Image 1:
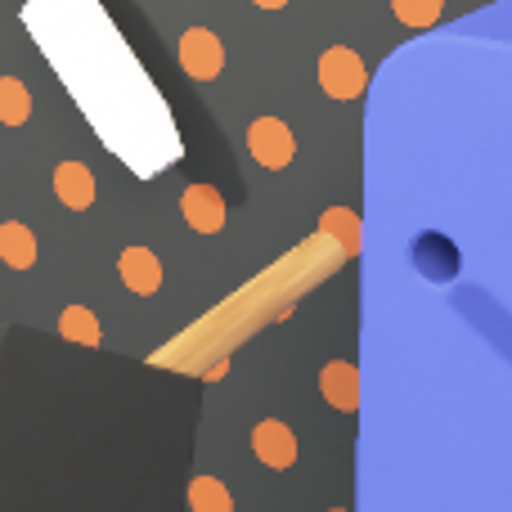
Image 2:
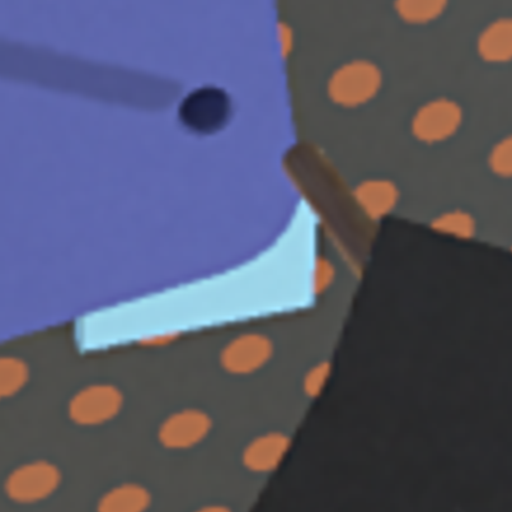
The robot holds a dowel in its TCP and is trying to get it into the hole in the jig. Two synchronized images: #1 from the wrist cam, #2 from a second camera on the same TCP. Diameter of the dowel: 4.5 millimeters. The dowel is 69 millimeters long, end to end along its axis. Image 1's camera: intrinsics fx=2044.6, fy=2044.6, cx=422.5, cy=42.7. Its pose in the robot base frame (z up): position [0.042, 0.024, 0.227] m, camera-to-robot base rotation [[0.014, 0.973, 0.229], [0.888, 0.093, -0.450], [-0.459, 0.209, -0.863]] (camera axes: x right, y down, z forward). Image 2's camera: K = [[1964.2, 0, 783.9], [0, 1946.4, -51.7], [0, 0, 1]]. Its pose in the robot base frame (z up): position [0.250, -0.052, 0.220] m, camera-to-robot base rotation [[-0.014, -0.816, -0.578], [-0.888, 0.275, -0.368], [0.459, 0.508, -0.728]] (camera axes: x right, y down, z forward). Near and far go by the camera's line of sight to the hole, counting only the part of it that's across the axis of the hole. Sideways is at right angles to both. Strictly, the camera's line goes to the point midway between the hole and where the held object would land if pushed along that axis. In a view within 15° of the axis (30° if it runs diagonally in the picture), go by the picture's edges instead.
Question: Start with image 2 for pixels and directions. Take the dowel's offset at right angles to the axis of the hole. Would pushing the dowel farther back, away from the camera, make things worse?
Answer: Yes
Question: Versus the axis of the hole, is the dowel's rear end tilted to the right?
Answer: Yes
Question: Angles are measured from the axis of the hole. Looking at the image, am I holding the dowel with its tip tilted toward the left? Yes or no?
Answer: Yes
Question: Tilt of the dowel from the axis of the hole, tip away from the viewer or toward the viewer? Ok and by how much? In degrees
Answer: 8 degrees away
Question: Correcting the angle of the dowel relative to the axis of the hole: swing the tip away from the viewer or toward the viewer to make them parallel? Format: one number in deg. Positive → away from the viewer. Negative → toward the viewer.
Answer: -8
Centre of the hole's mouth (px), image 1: (434, 260)
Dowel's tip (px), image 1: (328, 250)
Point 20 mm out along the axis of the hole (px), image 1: (340, 322)
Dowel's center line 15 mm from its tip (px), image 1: (242, 316)
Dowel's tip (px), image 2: (301, 159)
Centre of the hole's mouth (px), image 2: (205, 110)
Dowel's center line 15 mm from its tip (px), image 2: (349, 224)
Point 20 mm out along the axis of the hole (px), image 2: (254, 222)
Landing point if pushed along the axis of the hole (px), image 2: (277, 110)
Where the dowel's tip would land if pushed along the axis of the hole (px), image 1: (371, 224)
